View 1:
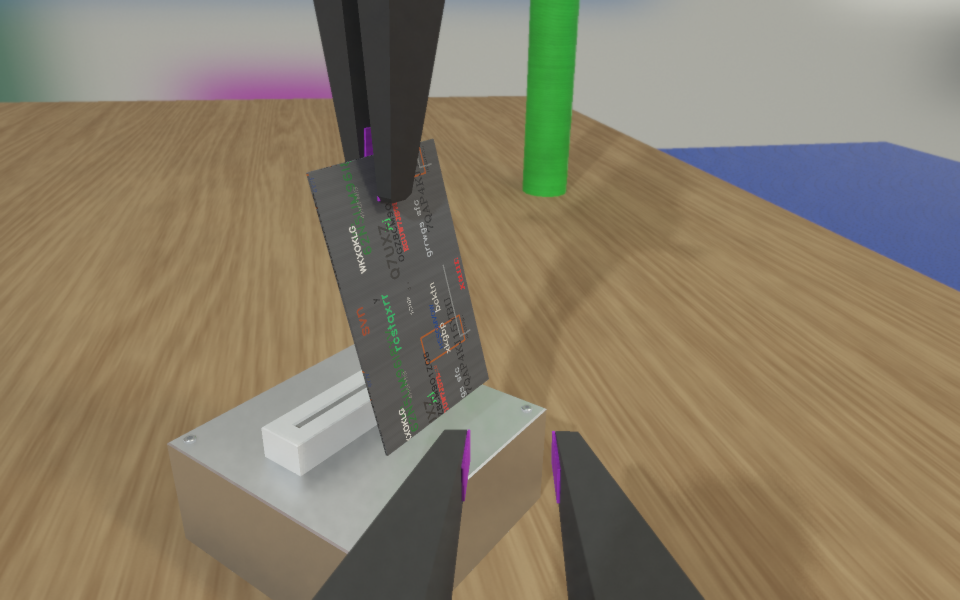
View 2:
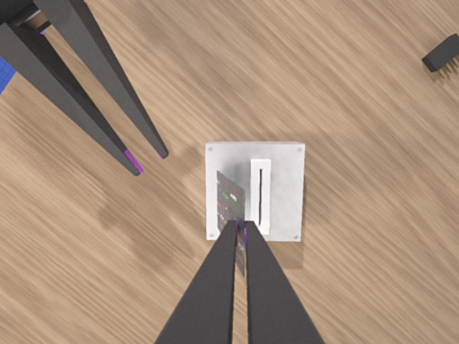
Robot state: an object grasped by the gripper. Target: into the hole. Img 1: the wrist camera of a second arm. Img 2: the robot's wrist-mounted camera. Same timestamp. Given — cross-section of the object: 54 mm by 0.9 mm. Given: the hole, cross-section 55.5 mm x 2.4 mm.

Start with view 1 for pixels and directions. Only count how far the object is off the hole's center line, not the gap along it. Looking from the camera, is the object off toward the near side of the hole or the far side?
Near side
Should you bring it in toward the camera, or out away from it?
Out away from it
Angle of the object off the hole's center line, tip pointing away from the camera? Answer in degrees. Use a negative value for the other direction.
-10.3
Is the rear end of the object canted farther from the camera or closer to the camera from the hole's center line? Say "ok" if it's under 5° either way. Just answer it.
Farther
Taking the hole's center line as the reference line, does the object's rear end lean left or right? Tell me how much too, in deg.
Left, 12.3°
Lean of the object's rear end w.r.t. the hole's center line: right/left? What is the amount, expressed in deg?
Left, 12.3°
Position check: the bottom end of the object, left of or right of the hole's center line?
Right
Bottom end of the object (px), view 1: [442, 414]
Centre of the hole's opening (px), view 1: [355, 390]
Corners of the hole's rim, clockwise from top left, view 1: [294, 424], [403, 359], [408, 360], [299, 426]
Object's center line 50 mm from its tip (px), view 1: [405, 269]
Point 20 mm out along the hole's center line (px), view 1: [352, 341]
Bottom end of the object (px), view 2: [217, 199]
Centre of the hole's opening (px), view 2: [260, 198]
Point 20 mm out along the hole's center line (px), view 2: [262, 204]
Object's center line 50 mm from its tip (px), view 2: [230, 216]
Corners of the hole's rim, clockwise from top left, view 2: [259, 169], [262, 169], [261, 226], [258, 226]
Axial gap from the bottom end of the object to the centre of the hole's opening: 0.006 m
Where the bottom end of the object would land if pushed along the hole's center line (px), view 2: [217, 197]
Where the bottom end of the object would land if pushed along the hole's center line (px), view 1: [442, 428]
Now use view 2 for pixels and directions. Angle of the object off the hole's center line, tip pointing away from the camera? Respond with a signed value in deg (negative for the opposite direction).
1.3
